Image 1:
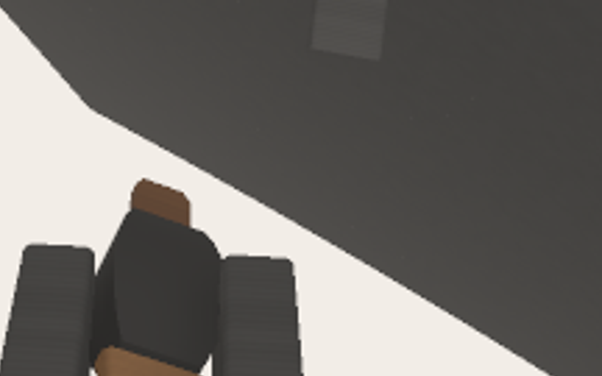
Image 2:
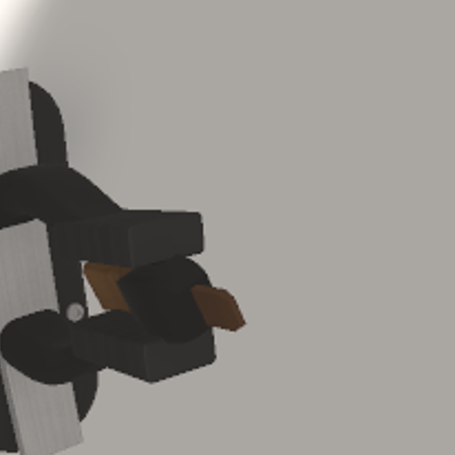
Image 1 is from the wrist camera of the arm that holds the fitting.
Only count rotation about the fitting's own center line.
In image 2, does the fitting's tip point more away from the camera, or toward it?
toward
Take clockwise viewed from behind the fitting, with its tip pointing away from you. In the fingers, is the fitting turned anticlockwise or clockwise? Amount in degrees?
20° clockwise
